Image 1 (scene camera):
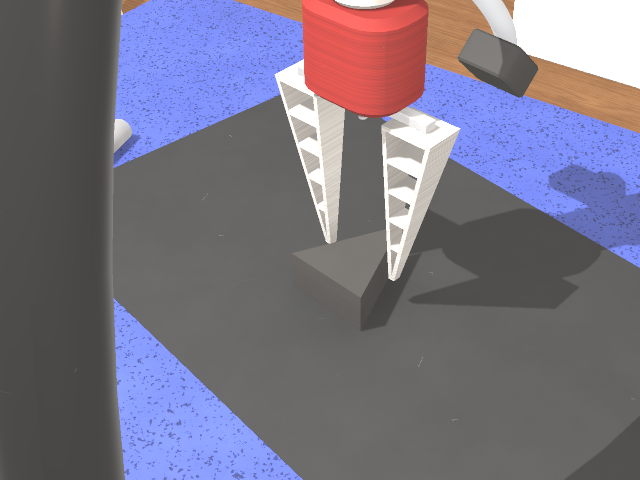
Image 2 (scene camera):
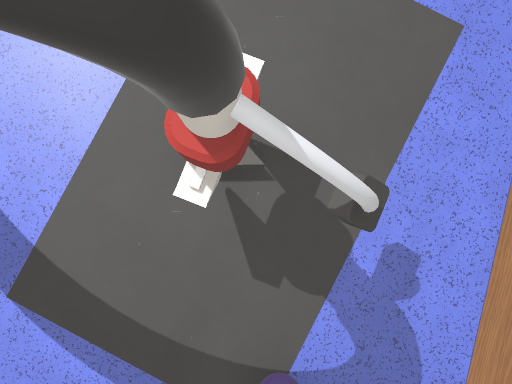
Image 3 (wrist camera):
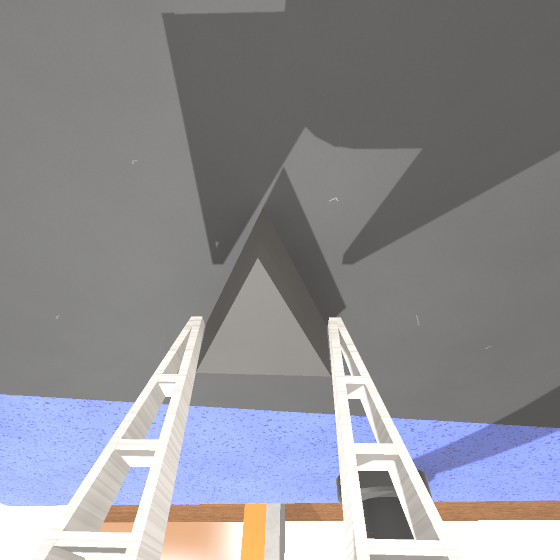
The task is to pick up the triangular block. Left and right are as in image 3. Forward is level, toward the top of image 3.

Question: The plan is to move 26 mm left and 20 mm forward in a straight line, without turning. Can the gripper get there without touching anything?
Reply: No
